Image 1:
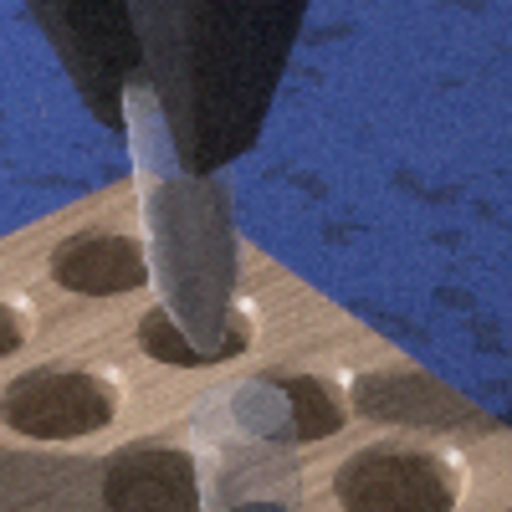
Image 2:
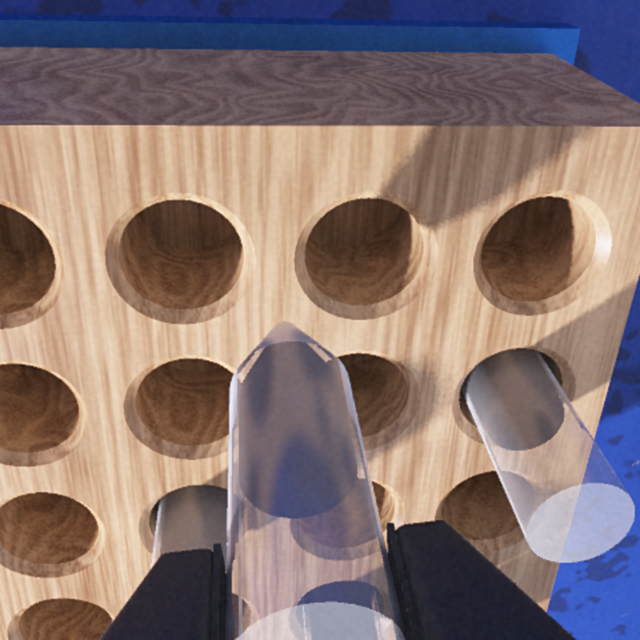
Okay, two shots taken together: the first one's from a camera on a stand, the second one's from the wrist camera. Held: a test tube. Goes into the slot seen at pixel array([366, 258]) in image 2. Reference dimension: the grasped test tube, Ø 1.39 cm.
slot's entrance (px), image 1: (297, 401)
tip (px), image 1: (207, 349)
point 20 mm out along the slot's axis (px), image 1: (283, 288)
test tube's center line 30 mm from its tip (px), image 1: (184, 177)
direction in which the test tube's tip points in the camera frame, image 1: [0.11, 0.90, 0.42]
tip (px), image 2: (284, 332)
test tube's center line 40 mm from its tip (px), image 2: (310, 594)
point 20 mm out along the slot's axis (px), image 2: (393, 340)
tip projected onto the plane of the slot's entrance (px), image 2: (281, 305)
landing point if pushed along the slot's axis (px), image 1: (213, 387)
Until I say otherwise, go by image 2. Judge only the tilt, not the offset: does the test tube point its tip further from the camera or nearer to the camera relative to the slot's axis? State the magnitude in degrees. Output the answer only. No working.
0°
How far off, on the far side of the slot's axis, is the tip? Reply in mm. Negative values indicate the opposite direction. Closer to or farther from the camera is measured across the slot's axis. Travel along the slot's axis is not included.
4.5
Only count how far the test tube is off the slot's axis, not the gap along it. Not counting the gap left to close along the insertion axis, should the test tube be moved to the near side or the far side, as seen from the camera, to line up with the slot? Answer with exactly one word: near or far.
near
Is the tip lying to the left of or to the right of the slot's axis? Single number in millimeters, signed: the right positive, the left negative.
-12.7
